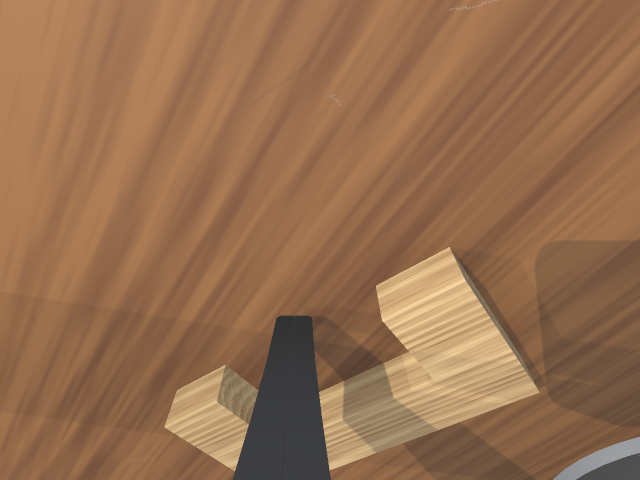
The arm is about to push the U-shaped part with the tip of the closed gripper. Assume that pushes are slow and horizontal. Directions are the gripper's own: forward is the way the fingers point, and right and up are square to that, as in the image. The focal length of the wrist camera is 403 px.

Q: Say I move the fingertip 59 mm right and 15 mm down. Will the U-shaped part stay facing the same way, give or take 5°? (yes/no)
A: no
